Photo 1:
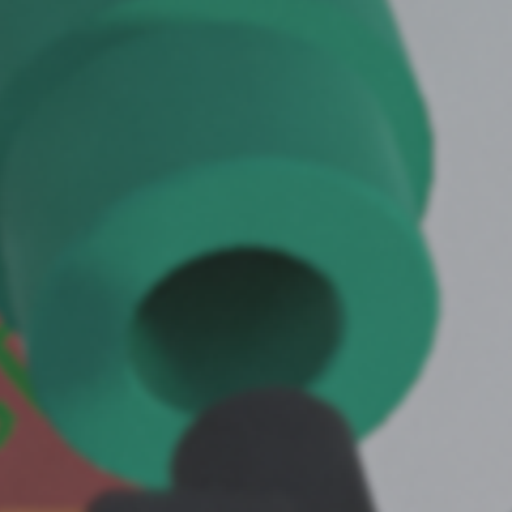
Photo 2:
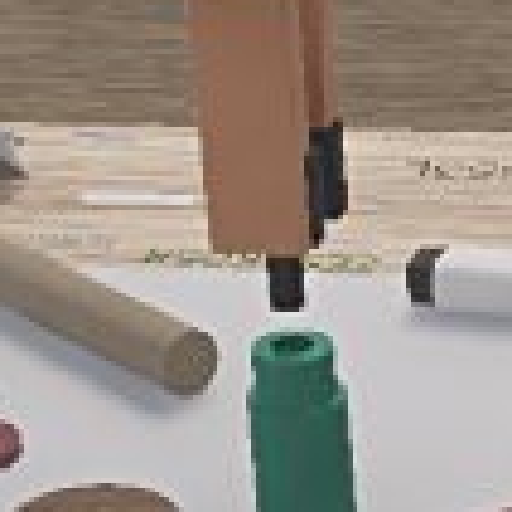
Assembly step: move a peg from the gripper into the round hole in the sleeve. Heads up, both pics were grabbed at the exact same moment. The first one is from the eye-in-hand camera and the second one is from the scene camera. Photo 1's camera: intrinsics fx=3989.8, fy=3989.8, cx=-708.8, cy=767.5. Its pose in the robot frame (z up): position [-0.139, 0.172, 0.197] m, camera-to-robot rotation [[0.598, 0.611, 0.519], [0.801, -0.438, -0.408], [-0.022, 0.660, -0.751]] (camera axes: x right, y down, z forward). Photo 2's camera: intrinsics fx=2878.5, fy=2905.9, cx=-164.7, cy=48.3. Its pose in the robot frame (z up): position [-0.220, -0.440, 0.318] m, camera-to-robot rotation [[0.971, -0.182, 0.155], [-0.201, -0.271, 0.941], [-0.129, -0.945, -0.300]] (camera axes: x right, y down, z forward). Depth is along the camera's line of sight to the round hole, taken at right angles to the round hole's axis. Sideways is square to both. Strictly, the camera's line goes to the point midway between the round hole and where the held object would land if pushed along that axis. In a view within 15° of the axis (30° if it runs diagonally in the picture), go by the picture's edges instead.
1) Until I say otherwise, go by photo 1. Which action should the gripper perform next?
It's lined up and straight, so slide it straight in.
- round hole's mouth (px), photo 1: (233, 337)
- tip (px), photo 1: (262, 462)
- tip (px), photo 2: (288, 305)
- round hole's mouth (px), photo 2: (292, 344)
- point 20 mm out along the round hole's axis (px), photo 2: (284, 263)
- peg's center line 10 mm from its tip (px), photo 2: (284, 264)
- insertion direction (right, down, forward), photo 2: [0.13, 0.95, 0.30]
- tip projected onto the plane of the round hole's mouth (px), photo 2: (291, 344)
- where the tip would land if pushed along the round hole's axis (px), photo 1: (229, 336)
